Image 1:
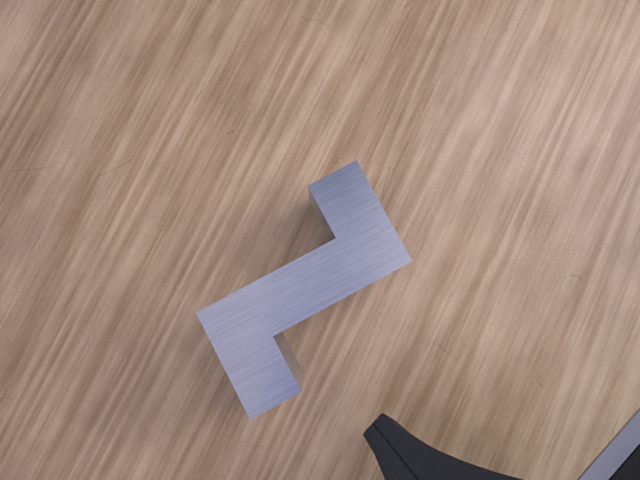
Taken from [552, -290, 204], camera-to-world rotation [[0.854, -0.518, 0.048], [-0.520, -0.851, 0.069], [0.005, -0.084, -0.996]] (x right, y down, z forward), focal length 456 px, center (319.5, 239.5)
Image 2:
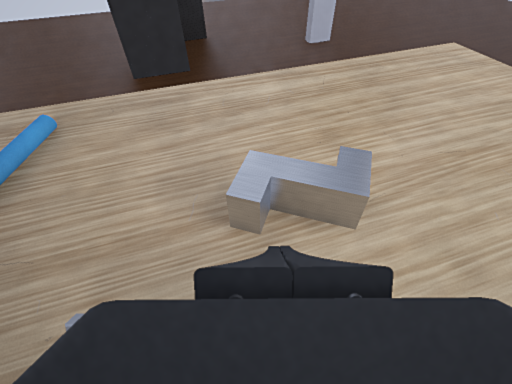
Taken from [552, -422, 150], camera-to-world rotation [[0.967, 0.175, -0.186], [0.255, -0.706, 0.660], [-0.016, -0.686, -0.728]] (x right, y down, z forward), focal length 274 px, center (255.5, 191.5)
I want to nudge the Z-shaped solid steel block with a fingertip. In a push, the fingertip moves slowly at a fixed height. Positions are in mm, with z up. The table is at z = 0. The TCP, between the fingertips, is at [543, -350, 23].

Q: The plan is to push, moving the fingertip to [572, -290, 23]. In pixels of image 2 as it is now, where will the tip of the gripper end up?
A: [341, 187]

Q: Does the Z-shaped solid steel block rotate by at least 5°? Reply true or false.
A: true

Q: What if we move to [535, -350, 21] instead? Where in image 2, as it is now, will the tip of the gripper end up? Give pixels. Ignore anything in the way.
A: [263, 257]

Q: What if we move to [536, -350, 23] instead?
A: [266, 256]
